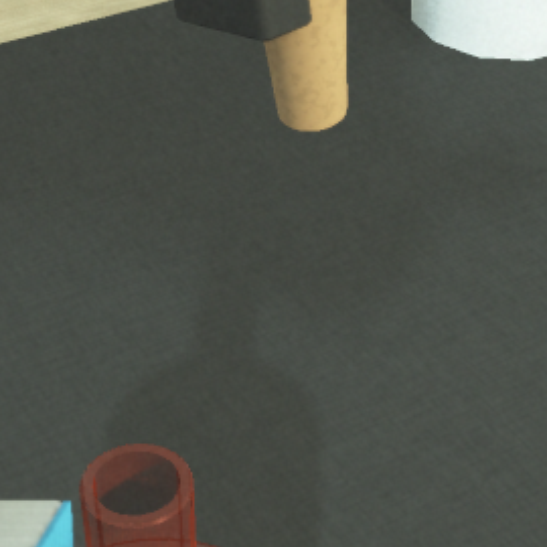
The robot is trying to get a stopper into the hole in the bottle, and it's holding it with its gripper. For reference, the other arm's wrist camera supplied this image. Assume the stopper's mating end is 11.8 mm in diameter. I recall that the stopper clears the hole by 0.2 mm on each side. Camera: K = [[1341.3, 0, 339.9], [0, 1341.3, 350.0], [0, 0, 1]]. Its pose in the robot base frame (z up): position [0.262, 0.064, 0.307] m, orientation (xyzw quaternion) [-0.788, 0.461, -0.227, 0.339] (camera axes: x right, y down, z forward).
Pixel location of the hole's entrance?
(136, 482)
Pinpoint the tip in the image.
(312, 109)
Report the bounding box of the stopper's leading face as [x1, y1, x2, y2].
[278, 89, 346, 131]
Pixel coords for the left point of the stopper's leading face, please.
(278, 113)
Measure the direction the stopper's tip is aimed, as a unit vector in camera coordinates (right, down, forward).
[0.06, 0.68, 0.73]
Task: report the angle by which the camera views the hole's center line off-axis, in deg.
43°
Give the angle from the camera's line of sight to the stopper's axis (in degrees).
53°
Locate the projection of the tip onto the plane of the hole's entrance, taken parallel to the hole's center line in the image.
(305, 314)
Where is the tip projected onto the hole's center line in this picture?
(118, 268)
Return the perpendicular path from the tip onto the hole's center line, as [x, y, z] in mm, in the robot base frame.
[-44.4, 2.4, 0.0]
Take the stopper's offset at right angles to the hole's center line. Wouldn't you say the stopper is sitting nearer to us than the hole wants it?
No
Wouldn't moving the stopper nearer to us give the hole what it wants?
Yes
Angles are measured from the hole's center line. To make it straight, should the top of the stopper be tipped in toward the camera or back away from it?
It should be tipped 5 degrees back away from the camera.
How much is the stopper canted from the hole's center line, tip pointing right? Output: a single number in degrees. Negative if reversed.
+7
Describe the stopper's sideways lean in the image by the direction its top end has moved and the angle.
Left, 7°
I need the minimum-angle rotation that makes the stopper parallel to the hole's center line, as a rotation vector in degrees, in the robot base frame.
[3, 7, 0]
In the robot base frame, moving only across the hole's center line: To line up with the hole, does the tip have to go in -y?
No
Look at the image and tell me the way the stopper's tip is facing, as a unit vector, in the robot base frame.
[0.13, -0.05, -0.99]
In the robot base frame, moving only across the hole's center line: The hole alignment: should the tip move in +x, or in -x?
-x
